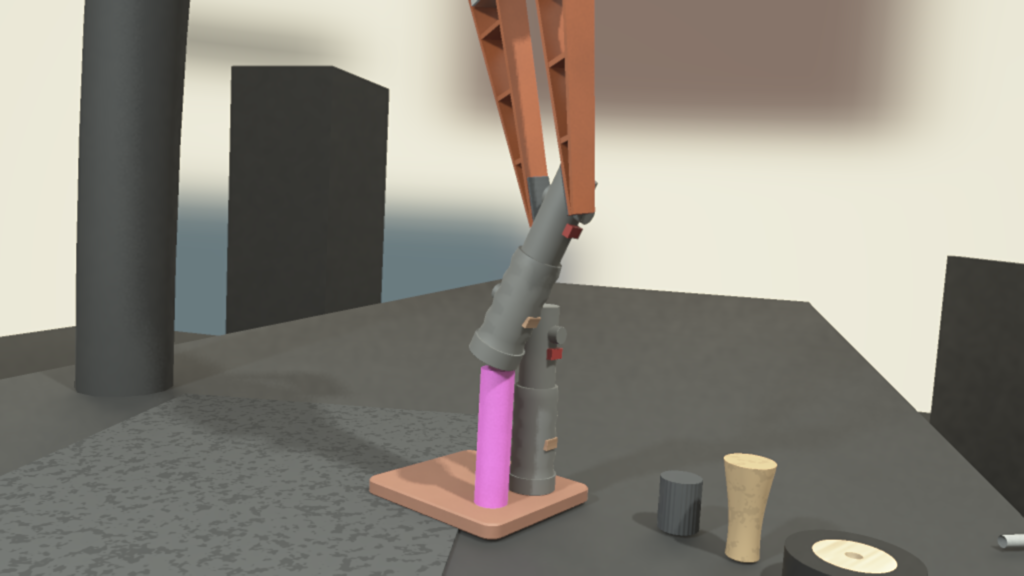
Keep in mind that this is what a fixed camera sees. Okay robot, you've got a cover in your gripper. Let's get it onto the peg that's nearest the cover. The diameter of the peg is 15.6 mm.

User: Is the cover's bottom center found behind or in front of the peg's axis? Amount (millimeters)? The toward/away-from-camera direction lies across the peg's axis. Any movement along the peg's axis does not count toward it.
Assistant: Can't tell exactly from this view: somewhere between 4.0 mm in front and 7.0 mm behind. I'd look again from closer, or from another side.

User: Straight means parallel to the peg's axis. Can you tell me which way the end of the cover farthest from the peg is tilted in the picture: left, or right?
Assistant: Right

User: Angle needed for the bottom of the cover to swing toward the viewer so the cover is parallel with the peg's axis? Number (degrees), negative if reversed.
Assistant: 13

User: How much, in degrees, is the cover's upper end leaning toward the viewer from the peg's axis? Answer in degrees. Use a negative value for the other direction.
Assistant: 13

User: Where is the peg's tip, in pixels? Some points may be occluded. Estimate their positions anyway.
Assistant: (498, 368)

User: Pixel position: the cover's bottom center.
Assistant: (493, 356)

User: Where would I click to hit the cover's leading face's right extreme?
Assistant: (517, 366)

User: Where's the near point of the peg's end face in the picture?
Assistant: (497, 371)

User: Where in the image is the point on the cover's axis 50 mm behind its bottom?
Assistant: (538, 259)

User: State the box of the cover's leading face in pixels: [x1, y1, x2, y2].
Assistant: [468, 342, 517, 371]

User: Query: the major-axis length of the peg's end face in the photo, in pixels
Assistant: 34 px

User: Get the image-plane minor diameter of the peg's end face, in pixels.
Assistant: 6 px

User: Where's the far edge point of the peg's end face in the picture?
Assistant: (498, 365)

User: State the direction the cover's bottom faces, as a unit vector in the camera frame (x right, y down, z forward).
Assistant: [-0.40, 0.87, 0.29]

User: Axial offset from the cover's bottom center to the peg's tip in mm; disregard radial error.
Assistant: 5.7 mm

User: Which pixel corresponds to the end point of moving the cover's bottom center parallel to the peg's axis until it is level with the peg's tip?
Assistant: (492, 369)
